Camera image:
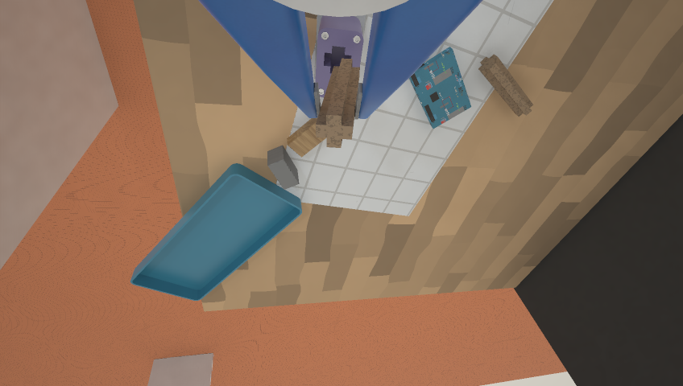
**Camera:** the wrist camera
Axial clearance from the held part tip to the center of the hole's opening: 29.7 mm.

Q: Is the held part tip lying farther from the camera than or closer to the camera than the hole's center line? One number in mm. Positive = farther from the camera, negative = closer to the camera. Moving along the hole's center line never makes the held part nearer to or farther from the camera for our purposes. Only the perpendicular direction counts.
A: -2.0

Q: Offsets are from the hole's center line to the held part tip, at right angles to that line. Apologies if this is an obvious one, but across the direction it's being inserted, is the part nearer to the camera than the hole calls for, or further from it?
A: nearer

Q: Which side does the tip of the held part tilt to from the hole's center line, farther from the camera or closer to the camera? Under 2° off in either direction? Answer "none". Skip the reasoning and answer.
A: none

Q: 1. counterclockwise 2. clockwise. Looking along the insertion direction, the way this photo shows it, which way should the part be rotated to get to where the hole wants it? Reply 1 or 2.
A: 2

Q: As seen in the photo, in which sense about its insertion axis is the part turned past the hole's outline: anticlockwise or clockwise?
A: anticlockwise

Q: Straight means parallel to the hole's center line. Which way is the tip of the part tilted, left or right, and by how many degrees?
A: Right, 5 degrees
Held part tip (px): (346, 72)
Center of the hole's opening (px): (337, 60)
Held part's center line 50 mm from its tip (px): (340, 101)
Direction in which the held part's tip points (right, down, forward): [0.09, -0.65, 0.76]
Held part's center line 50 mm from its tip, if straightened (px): (348, 102)
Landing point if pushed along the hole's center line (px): (346, 58)
